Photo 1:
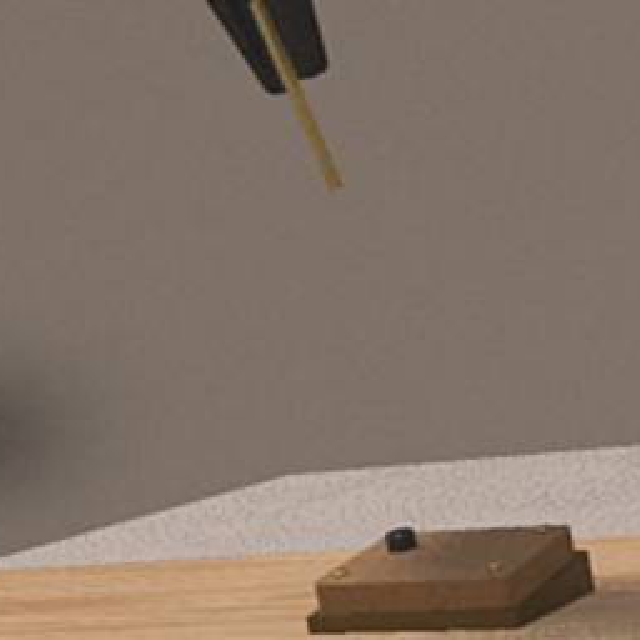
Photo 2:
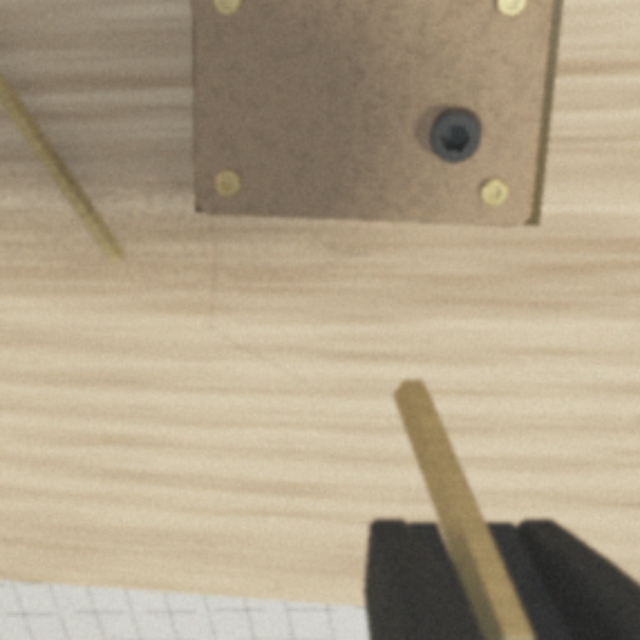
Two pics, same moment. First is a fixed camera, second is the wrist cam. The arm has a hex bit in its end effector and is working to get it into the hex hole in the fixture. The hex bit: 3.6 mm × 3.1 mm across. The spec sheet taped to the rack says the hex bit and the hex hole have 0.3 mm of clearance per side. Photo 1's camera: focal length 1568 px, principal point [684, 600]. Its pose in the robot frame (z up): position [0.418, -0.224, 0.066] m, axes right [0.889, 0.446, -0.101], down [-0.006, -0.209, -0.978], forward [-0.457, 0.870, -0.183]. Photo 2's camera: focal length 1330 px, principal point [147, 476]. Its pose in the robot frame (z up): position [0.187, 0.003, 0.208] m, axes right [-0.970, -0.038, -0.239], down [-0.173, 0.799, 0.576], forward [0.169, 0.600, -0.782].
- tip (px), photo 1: [337, 188]
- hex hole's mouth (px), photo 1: [399, 531]
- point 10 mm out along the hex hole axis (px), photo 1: [390, 491]
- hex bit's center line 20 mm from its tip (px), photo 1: [300, 103]
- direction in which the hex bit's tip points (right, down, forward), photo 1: [0.36, 0.90, 0.23]
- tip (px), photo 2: [411, 394]
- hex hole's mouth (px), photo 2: [455, 138]
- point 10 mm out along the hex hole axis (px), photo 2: [451, 155]
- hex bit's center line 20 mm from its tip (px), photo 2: [450, 493]
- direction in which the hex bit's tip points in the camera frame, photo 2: [0.02, -0.45, 0.89]
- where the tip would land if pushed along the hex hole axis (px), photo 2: [452, 177]
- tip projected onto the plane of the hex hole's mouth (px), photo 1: [410, 524]

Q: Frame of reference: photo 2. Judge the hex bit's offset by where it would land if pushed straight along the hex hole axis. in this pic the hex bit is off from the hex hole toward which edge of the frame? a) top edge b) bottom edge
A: b

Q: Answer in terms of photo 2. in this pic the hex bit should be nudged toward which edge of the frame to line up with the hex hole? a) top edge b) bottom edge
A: a

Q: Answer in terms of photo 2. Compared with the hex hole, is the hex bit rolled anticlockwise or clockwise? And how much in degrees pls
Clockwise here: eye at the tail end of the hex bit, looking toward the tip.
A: clockwise, 2 deg

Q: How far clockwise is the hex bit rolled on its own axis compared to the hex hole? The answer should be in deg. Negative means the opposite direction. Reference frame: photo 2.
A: 2

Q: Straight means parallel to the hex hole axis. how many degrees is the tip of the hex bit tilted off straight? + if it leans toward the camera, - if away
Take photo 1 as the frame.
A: +7°
